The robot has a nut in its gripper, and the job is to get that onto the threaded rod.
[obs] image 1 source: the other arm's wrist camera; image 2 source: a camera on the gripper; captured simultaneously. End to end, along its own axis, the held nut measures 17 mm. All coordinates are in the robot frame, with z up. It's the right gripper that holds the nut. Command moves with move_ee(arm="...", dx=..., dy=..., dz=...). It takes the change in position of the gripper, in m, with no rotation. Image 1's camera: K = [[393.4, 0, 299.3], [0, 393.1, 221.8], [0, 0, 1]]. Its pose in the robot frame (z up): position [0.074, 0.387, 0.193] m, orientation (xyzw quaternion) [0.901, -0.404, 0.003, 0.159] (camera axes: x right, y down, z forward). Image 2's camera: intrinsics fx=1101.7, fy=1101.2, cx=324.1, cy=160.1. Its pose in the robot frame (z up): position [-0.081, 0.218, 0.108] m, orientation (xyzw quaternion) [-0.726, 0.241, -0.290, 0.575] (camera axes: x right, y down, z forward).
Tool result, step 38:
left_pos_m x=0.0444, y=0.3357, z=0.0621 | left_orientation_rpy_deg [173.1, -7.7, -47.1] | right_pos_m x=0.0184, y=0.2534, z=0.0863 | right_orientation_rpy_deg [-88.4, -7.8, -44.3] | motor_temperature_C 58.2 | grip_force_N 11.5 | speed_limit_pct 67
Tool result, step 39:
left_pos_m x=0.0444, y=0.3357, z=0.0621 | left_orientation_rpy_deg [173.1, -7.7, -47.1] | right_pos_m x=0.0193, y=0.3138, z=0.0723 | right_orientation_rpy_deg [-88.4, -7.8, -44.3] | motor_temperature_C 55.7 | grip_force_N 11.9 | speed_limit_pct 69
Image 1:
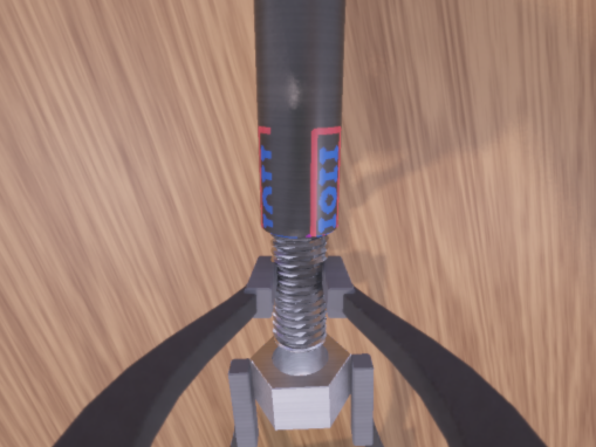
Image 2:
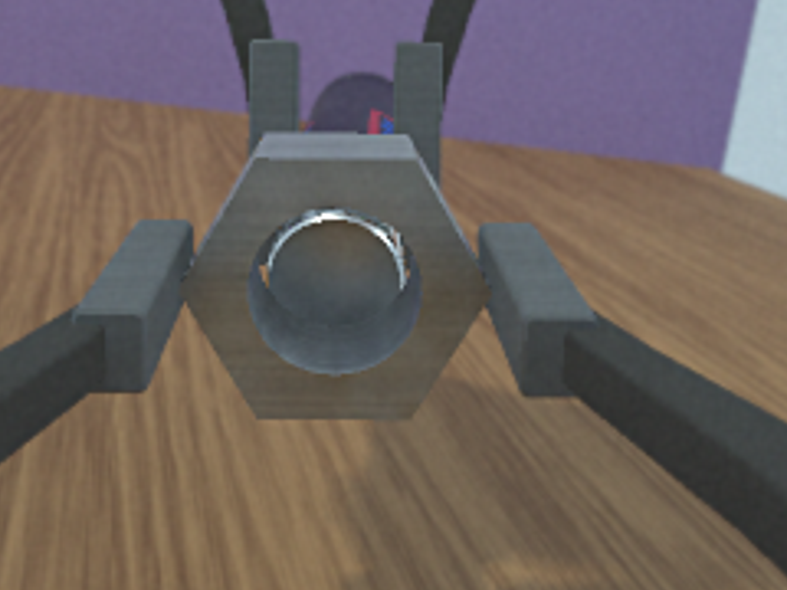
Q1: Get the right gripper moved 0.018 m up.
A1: move_ee(arm="right", dx=0.0000, dy=0.0000, dz=0.0180)
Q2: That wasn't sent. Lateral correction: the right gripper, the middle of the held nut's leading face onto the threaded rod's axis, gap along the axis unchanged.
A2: move_ee(arm="right", dx=0.0005, dy=-0.0003, dz=-0.0055)
